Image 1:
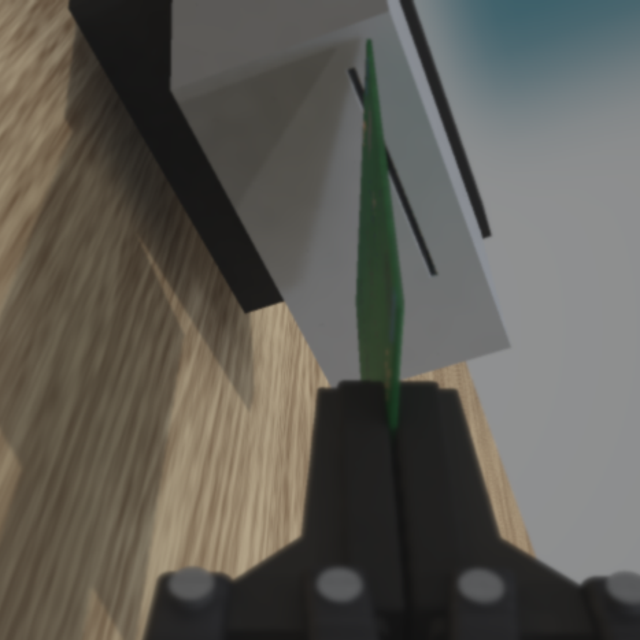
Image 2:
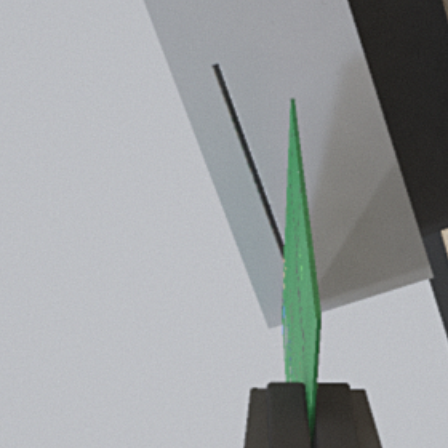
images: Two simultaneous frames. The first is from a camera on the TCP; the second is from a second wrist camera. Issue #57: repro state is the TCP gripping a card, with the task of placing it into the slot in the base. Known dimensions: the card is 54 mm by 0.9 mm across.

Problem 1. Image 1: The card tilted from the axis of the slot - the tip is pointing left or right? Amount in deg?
Right, 2 deg

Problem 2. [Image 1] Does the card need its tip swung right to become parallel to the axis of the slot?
No

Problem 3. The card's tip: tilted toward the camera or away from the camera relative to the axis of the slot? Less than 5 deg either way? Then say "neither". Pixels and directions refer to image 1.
Away

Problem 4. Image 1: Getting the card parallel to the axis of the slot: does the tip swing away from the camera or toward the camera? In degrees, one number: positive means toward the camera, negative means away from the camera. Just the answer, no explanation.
12

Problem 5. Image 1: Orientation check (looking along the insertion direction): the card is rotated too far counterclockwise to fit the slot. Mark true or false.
False

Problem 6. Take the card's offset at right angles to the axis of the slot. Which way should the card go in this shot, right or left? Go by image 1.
It should go right.

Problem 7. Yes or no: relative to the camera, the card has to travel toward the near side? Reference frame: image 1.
No

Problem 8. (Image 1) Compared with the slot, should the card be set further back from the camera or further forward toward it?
Further back
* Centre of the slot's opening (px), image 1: (395, 180)
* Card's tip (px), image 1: (363, 178)
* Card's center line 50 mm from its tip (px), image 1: (375, 327)
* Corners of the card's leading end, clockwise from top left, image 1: (366, 46), (371, 46), (360, 295), (355, 295)
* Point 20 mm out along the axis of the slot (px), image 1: (409, 248)
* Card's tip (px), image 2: (287, 213)
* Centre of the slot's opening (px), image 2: (257, 179)
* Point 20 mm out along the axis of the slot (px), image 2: (252, 201)
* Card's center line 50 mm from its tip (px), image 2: (298, 337)
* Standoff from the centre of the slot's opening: 6.8 mm
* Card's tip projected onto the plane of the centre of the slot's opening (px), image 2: (288, 206)
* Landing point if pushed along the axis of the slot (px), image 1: (359, 156)

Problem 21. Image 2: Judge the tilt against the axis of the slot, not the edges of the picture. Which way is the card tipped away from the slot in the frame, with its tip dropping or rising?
rising

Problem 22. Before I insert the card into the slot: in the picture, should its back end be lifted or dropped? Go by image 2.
Lifted
